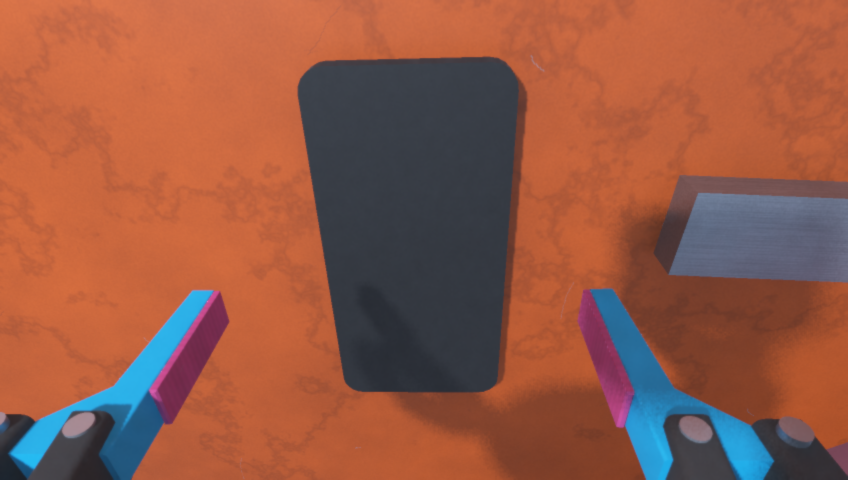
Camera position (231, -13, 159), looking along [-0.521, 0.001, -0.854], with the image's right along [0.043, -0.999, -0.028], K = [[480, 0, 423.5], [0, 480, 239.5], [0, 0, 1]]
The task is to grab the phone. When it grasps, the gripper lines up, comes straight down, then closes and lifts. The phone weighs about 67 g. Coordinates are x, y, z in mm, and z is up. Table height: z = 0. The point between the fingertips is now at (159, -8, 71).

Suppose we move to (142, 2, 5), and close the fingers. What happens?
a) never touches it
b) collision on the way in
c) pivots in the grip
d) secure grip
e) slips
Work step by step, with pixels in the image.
Open fingertips: (273, 228) and (498, 226)
Their height above the table: 5 mm
Way in: a finger hits the phone at (501, 241).
Answer: b

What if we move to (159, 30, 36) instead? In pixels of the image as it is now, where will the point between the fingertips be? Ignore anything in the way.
(283, 224)

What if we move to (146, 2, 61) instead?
(365, 318)

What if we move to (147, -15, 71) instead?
(429, 343)

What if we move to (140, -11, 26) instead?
(417, 266)

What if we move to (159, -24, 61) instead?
(467, 285)

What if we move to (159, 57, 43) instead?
(179, 232)

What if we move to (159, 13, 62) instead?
(320, 278)

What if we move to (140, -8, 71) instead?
(399, 361)
